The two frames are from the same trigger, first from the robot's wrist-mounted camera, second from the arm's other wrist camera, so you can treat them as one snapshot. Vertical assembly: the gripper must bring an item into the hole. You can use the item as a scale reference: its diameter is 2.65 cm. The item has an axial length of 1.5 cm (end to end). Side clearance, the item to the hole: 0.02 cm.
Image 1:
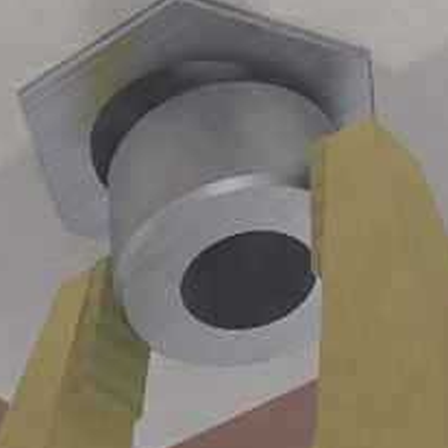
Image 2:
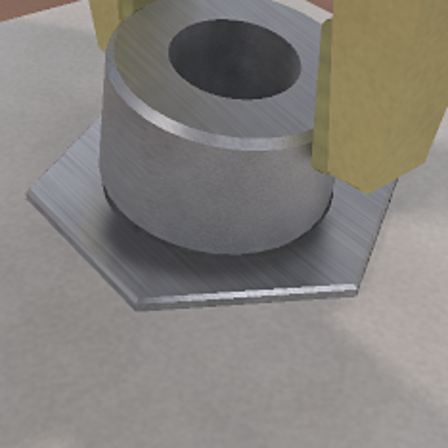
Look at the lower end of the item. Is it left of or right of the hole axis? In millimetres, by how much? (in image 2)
0 mm
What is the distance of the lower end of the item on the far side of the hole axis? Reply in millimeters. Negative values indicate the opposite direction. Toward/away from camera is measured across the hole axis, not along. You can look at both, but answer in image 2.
-2
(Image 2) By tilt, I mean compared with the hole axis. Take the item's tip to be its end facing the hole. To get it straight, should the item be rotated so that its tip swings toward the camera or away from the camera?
Toward the camera
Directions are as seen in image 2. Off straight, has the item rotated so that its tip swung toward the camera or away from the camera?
Away from the camera
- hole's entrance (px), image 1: x=209, y=152
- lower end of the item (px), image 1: x=228, y=178
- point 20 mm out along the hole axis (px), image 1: x=205, y=299
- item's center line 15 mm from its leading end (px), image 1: x=249, y=280
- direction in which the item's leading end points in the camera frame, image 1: [-0.21, -0.52, 0.83]
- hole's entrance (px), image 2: x=217, y=179
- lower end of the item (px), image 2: x=215, y=163
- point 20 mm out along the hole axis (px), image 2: x=226, y=26
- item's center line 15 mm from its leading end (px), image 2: x=234, y=58
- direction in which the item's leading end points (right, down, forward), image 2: [-0.10, 0.78, 0.62]
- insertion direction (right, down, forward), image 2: [-0.03, 0.87, 0.50]
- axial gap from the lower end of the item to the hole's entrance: 4 mm
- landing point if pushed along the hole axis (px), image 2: x=214, y=189
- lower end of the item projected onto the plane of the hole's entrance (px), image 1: x=228, y=154
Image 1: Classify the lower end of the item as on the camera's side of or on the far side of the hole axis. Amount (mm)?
0 mm
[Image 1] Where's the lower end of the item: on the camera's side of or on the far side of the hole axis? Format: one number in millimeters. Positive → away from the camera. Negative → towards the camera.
0
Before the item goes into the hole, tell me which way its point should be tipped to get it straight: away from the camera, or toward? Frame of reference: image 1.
Toward
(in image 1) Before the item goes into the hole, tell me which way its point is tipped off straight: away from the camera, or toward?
Away
